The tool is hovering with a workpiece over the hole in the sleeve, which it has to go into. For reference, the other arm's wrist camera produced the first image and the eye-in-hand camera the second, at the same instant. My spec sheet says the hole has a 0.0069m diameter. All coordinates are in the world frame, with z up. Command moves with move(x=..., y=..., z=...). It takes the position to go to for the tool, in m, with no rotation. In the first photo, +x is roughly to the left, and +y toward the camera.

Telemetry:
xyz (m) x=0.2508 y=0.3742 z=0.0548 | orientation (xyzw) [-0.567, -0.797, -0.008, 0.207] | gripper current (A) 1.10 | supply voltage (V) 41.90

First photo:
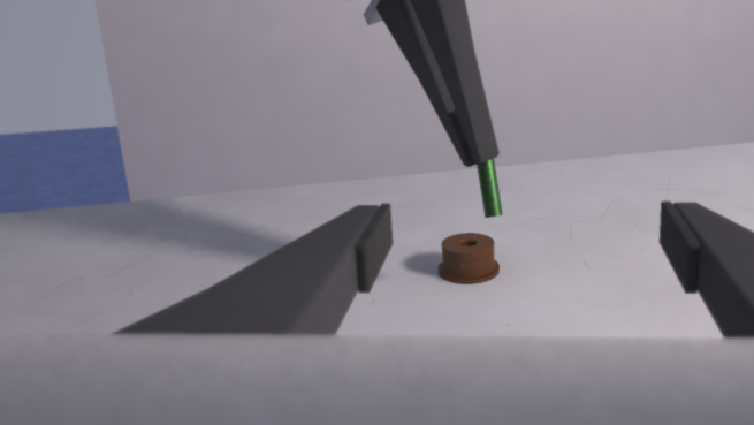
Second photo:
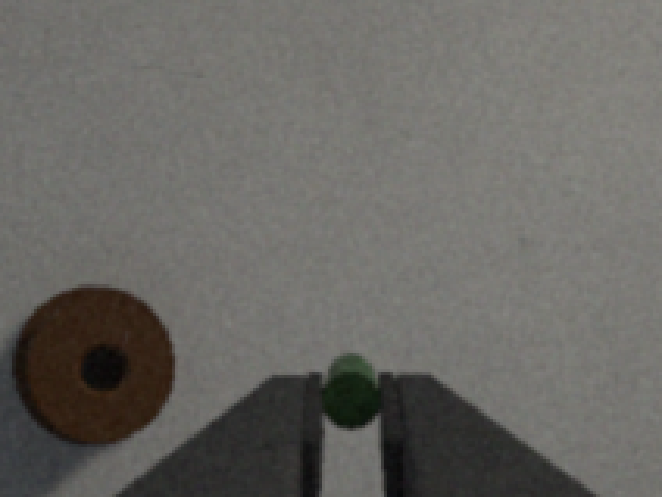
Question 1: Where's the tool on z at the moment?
0.0548
